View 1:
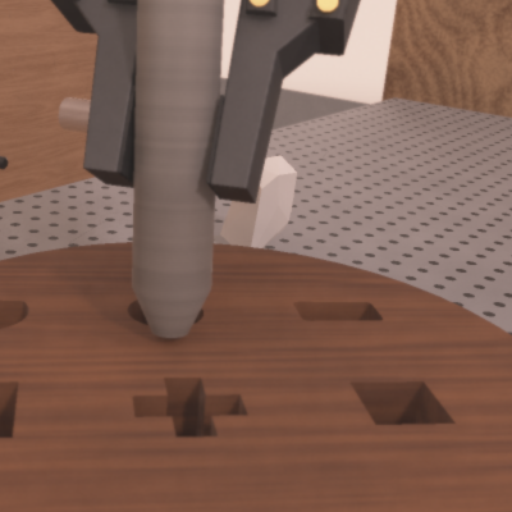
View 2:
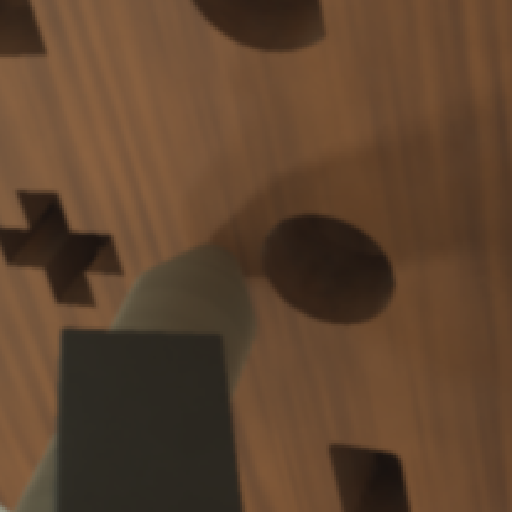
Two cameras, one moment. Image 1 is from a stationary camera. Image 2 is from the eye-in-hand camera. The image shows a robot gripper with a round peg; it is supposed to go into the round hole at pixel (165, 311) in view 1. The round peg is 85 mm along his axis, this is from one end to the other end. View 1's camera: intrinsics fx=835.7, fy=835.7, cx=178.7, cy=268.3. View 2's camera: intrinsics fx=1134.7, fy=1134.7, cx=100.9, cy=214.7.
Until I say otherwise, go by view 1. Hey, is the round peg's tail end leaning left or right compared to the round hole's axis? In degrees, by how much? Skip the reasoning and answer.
1° left
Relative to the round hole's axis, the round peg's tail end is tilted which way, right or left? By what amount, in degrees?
1° left
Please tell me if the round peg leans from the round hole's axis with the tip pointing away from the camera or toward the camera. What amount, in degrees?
7° toward
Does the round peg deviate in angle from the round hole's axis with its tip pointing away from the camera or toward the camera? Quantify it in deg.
7° toward
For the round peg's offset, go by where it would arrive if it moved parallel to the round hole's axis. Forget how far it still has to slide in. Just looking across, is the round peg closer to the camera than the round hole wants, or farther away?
closer
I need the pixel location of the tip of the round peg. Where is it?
(170, 331)
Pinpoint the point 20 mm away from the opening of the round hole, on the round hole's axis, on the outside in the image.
(169, 241)
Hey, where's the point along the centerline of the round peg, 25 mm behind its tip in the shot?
(173, 233)
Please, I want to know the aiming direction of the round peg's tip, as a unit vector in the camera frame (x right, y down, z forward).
[-0.03, 0.97, 0.26]
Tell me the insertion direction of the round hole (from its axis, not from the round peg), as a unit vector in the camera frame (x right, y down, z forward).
[-0.06, 0.93, 0.38]
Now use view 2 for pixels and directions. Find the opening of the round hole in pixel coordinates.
(326, 270)
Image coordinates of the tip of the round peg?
(212, 267)
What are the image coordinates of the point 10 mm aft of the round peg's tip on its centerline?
(194, 308)
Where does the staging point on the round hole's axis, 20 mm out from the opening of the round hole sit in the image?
(280, 359)
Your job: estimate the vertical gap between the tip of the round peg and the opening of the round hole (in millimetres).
2
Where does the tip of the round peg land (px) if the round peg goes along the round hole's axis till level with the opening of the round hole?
(219, 258)
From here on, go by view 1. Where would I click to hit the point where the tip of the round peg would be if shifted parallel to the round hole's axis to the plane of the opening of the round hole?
(169, 340)
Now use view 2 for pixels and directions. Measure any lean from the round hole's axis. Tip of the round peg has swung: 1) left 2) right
1
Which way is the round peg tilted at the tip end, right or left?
Left
